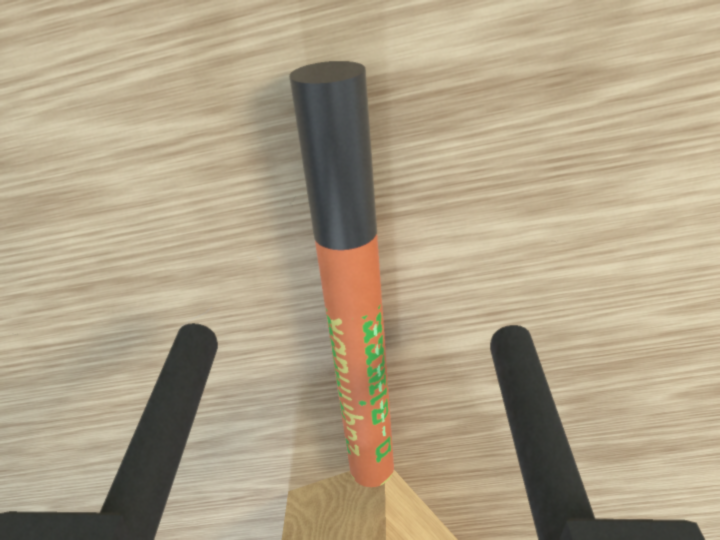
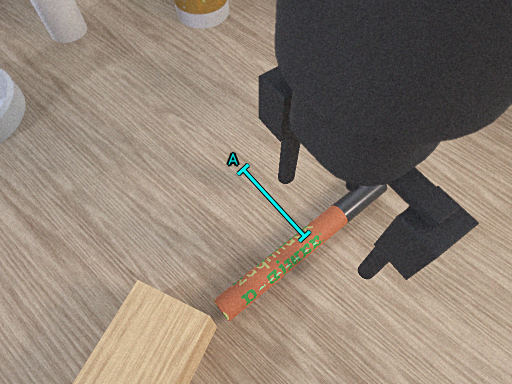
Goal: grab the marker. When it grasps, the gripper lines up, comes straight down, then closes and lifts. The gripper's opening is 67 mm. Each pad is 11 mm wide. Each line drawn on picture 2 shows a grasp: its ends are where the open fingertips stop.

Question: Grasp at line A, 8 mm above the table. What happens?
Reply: A finger hits the marker on the way in.
